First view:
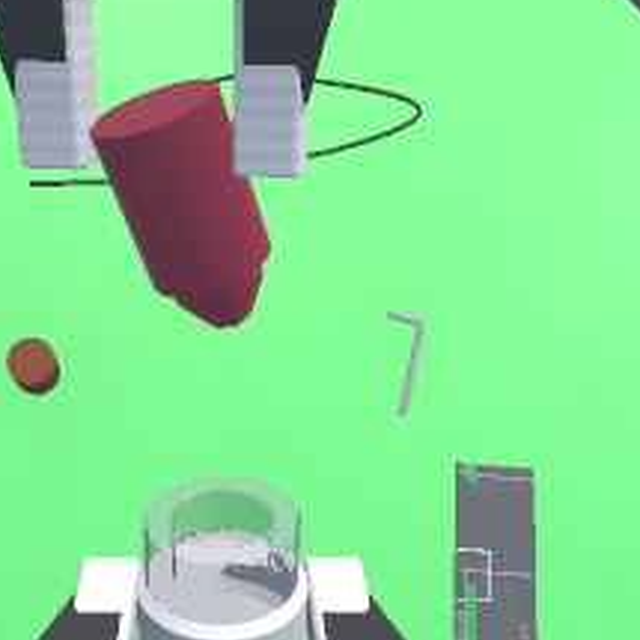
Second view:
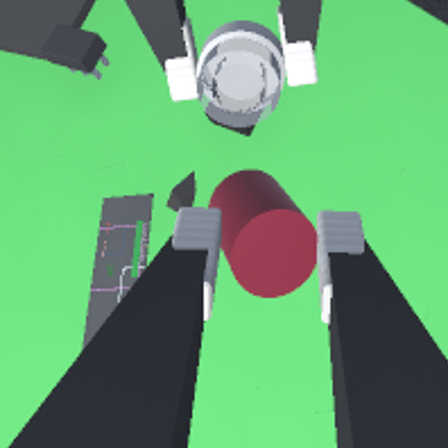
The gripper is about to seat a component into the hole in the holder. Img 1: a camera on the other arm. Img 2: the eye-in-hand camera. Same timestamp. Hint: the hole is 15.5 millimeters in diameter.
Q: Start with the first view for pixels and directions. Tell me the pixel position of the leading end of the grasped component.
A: (230, 314)
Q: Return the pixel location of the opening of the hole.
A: (221, 516)
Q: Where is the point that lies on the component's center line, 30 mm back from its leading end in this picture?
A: (165, 142)
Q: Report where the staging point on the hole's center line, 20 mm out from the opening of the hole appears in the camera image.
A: (222, 399)
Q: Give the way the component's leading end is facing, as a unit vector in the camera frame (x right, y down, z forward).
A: [0.31, 0.81, 0.50]
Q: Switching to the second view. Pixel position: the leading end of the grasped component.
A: (238, 193)
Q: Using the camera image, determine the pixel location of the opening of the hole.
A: (238, 89)
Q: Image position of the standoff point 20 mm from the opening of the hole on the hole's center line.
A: (234, 121)
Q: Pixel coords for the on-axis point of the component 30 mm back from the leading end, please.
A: (269, 243)
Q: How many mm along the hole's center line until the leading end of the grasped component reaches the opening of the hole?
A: 26.6 mm
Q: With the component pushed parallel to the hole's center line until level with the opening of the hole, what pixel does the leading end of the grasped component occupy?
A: (243, 142)
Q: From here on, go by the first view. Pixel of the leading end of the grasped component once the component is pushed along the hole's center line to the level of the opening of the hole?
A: (229, 459)
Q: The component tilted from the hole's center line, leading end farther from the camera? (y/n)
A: yes
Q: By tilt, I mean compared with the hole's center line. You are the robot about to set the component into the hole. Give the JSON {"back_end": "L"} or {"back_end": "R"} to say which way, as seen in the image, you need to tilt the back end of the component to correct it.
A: {"back_end": "R"}
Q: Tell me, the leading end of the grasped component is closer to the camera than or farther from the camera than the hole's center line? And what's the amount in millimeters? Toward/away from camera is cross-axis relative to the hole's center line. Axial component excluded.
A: farther, 17.2 mm
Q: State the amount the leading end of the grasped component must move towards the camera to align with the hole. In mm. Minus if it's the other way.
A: +17.2
